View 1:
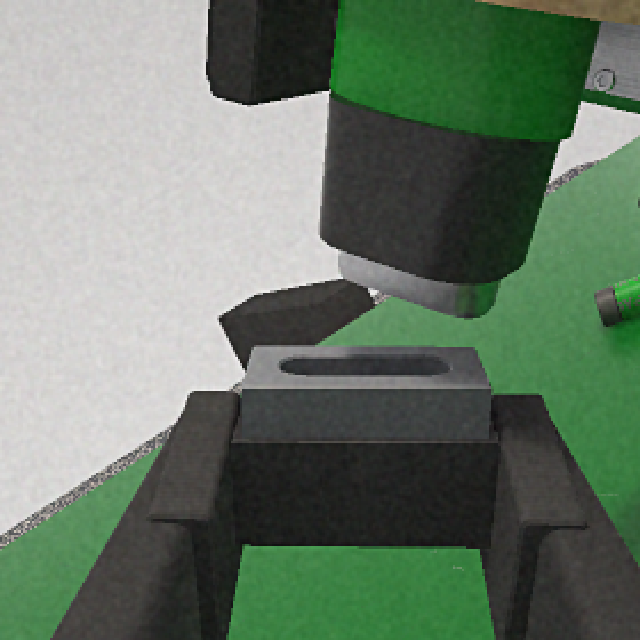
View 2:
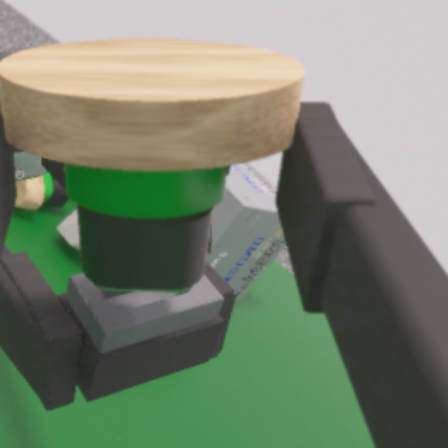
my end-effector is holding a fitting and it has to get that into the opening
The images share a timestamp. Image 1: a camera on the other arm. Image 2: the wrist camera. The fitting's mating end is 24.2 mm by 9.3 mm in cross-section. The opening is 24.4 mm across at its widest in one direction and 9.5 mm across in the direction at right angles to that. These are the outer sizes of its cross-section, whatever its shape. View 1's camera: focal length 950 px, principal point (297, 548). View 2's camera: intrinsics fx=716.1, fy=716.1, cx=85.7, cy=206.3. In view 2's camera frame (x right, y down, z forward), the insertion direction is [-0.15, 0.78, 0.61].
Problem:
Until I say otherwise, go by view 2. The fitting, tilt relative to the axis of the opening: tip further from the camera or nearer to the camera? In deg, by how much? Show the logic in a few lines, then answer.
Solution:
If it were straight, the fitting would be seen about 48° from end-on
It's seen about 50° from end-on
Its rear end leans 50 - 48 = 2° further from the camera, so its tip points nearer to the camera
=> 2° nearer

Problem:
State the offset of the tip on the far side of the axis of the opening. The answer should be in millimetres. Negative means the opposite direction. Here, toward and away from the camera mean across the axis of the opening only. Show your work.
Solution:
View 2: tip at (142, 279), opening at (147, 286)
View 1: tip at (413, 290), opening at (364, 364)
Let g be the gap along the axis, d the offset away from view 2's camera, and s the offset to the right in view 2
s ≈ -1.8 mm
In view 2 it looks 1.3 mm out along the axis: 0.73 g + 0.68 d = 1.3
In view 1 it looks 10.6 mm out along the axis: 0.96 g - 0.22 d + 0.19 s = 10.6
Solving: g = 9.5 mm, d = -8.3 mm
=> -8.3

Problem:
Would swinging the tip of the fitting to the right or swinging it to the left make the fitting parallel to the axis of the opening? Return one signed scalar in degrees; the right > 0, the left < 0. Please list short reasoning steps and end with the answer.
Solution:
Tip at (142, 279)
50 mm back along its center line: (148, 77)
If it were straight, that would be at (195, 89)
The difference has a component of 49.1 px to the left
At about 5.29 px/mm, that's 49.1 / 5.29 = 9.3 mm
Its rear end leans asin(9.3 / 50) = 11° that way, so its tip points to the right
=> -11

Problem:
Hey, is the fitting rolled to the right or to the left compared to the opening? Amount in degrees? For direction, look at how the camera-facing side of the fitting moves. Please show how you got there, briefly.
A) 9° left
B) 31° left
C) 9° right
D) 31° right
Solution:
Across its tip, its midline runs from (92, 277) to (192, 280)
Matched to the opening, that would run from (98, 294) to (183, 264)
So it's rolled about 31° to the left
=> B

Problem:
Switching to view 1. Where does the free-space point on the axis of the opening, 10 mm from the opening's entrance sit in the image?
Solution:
(366, 294)

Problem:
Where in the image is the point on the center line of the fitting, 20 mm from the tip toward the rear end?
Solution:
(440, 144)

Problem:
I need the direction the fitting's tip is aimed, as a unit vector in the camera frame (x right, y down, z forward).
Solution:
[-0.11, 0.80, 0.59]

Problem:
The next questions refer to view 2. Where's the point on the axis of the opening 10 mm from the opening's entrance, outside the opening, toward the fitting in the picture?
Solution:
(156, 257)

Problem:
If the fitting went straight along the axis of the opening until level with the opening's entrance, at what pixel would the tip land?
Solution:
(134, 307)

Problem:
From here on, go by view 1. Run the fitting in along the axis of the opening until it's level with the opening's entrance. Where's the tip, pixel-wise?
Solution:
(410, 354)
